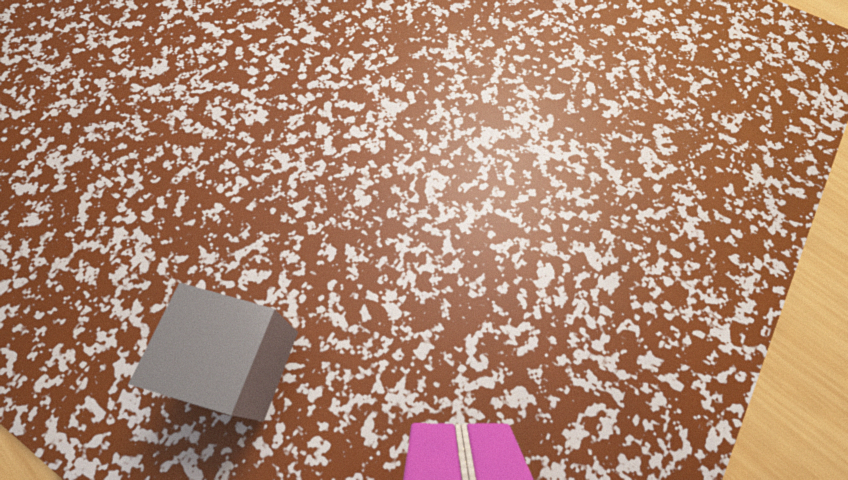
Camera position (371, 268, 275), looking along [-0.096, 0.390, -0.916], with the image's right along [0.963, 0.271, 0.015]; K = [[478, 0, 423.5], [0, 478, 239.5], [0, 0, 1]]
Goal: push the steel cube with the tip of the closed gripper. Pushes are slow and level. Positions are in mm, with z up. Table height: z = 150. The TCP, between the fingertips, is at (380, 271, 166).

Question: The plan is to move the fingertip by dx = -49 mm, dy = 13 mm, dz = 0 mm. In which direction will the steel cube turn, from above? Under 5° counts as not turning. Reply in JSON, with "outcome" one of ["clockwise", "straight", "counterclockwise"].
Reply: {"outcome": "counterclockwise"}

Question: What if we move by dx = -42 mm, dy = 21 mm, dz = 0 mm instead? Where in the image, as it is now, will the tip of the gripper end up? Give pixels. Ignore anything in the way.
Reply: (306, 299)
